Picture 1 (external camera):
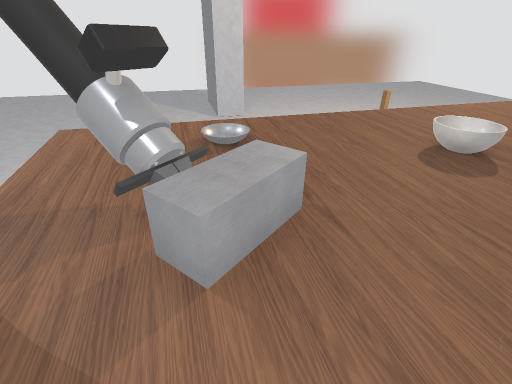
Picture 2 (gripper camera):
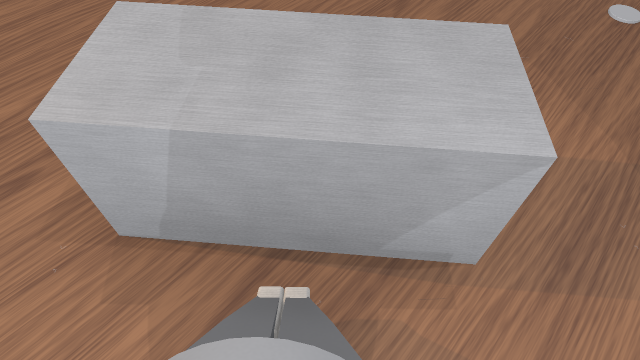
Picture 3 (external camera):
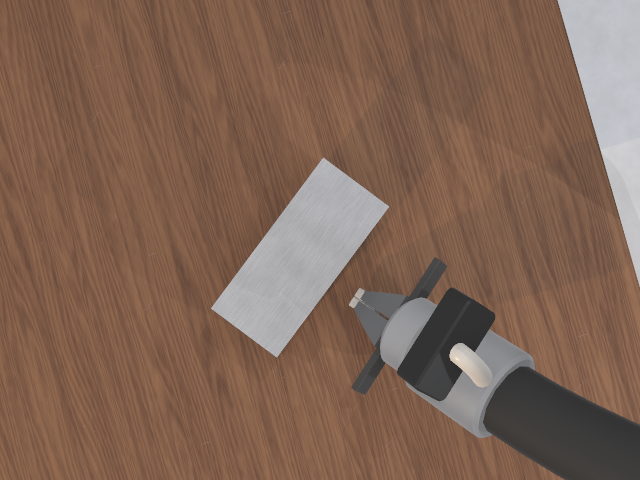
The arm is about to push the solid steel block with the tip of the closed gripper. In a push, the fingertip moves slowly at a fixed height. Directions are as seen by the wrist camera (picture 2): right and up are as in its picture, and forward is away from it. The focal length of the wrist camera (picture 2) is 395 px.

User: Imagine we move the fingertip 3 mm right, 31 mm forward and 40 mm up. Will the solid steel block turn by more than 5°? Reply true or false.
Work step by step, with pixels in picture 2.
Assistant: The push goes from (284, 301) to (298, 180).
In picture 2, it goes mostly up.
The center of mass is at (301, 136). Projected to the push's height, it's at (302, 170).
The push's line passes through the center of mass.
Pushing up, through the center of mass, slides it with almost no turn.
Answer: false
